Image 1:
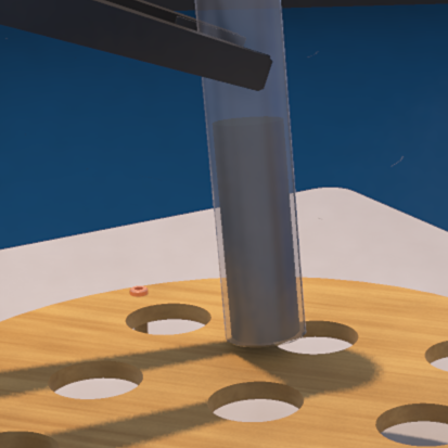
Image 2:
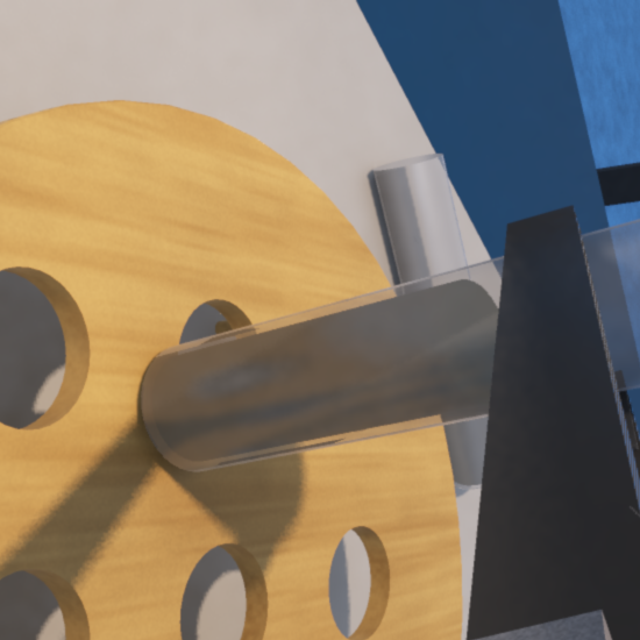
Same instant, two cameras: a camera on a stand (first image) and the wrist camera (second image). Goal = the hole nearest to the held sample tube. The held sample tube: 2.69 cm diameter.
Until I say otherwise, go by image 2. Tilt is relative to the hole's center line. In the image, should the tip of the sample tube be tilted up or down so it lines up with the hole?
up
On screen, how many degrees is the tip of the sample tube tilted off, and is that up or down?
6.7°, down
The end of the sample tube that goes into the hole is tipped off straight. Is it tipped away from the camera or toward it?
away
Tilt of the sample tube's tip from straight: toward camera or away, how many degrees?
Away, 5.3°
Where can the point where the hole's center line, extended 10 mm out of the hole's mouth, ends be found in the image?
(259, 361)
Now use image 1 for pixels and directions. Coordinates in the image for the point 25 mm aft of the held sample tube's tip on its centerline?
(260, 264)
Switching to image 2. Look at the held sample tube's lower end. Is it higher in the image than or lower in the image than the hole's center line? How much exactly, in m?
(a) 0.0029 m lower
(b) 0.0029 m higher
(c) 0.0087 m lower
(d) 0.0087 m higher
c
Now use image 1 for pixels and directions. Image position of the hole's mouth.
(315, 336)
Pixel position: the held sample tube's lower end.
(266, 337)
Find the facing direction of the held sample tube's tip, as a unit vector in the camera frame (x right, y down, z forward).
[0.05, 0.97, 0.25]
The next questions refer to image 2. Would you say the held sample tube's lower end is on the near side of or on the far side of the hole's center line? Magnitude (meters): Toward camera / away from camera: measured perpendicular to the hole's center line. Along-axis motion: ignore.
0.0145 m to the near side
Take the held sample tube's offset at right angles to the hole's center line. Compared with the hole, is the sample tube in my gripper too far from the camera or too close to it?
It's too close to the camera.
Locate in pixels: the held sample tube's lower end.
(188, 408)
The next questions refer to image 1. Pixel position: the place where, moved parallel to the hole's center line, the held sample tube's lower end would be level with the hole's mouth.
(266, 343)
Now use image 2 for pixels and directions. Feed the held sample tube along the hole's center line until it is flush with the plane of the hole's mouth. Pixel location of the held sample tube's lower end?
(181, 409)
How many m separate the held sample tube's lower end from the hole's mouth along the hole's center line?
0.0019 m
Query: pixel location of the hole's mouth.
(223, 365)
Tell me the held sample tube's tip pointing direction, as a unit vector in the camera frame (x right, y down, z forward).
[-0.84, 0.20, 0.50]
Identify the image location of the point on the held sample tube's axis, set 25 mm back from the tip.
(277, 387)
